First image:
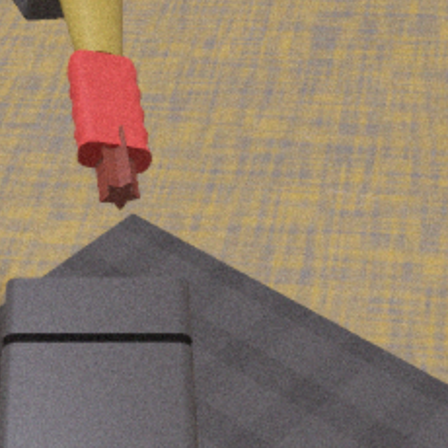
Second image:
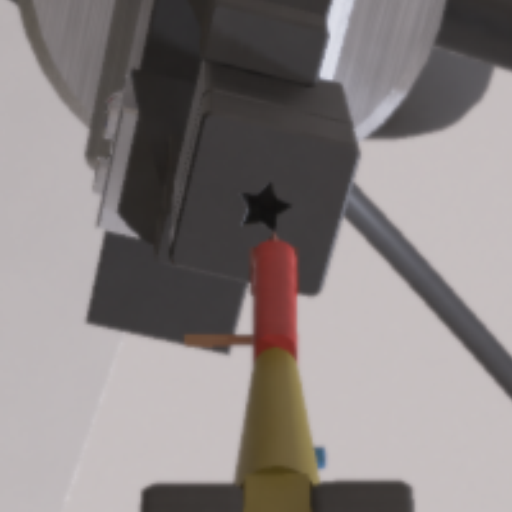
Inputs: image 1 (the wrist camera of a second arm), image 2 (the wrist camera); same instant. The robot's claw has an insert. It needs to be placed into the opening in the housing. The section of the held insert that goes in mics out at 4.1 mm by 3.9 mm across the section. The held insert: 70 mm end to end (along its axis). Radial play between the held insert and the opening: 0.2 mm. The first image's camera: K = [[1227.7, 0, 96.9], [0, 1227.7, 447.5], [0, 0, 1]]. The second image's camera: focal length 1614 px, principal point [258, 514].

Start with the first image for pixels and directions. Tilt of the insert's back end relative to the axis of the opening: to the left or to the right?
Left

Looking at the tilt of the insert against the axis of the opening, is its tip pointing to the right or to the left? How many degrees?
5° right

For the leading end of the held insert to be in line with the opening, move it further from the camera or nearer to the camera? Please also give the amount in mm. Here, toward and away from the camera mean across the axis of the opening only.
0 mm

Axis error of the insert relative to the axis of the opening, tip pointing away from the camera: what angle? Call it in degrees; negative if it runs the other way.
0

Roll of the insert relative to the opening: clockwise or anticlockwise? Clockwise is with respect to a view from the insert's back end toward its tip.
Anticlockwise
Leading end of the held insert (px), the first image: [120, 195]
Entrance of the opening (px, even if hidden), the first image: [97, 334]
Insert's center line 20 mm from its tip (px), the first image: [101, 72]
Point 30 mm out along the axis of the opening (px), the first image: [97, 121]
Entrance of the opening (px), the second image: [263, 207]
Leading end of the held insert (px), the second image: [273, 254]
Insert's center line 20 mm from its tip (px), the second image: [275, 368]
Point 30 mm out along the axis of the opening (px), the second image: [273, 330]
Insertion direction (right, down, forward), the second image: [-0.02, -0.49, 0.87]
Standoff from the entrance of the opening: 19 mm
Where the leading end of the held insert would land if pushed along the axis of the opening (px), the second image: [267, 185]
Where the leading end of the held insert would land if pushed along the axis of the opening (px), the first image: [122, 335]
